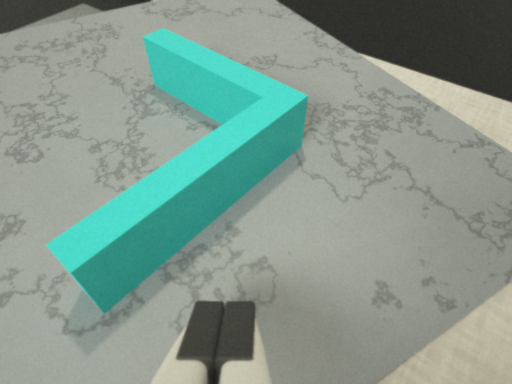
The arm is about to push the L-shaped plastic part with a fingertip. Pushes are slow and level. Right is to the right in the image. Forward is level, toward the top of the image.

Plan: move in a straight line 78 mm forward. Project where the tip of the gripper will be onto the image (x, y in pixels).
(236, 151)

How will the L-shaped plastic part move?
It slides along with almost no turn.

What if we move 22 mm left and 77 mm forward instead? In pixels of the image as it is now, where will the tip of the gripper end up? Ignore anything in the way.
(187, 152)

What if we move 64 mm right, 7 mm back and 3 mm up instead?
(444, 344)
